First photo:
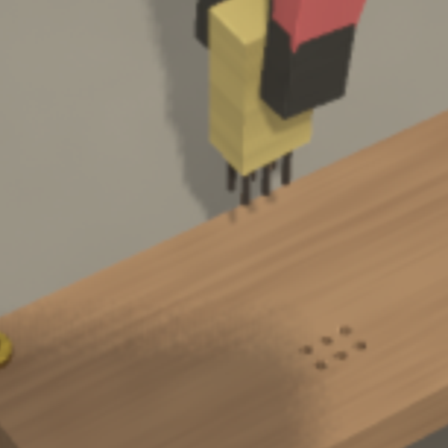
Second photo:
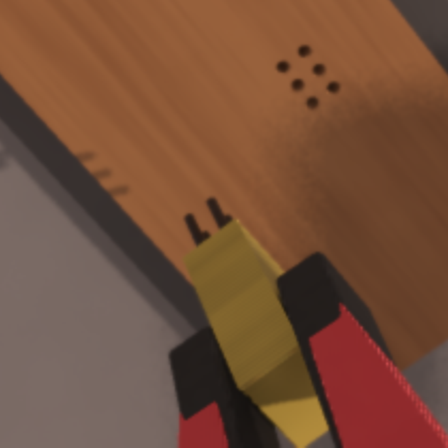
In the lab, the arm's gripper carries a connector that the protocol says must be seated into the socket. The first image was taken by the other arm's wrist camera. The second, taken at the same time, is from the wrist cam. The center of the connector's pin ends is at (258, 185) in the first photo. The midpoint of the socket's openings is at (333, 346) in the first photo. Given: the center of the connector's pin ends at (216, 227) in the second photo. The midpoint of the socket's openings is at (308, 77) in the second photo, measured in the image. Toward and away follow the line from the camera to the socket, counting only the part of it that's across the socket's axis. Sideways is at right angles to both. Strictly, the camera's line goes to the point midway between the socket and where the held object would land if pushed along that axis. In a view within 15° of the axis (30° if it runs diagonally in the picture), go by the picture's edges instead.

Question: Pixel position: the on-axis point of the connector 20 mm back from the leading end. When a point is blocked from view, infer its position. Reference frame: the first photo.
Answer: (262, 77)
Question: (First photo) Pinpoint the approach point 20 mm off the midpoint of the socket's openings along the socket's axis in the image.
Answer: (348, 245)
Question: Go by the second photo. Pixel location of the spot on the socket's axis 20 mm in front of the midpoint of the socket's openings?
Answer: (354, 149)
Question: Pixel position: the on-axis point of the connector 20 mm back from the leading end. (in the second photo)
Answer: (265, 328)
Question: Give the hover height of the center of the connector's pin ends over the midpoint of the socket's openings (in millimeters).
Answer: 16
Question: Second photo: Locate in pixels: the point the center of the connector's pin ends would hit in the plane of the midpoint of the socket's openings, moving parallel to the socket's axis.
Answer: (192, 166)
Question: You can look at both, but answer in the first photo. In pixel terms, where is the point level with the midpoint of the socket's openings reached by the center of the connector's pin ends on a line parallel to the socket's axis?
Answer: (251, 264)
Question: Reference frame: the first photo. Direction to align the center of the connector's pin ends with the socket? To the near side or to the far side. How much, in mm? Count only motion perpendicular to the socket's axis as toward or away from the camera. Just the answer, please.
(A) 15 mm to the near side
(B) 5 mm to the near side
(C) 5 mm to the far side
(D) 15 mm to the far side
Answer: A
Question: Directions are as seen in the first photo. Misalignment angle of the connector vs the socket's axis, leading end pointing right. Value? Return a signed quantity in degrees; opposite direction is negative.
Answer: +2
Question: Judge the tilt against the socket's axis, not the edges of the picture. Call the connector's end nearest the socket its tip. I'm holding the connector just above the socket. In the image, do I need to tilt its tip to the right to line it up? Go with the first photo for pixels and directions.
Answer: No
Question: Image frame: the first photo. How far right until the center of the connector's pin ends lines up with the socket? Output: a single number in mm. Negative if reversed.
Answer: +13
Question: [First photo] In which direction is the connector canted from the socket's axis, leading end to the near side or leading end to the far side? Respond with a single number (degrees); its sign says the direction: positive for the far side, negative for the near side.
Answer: +4
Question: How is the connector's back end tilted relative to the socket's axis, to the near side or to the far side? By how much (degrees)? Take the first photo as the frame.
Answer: 4° to the near side
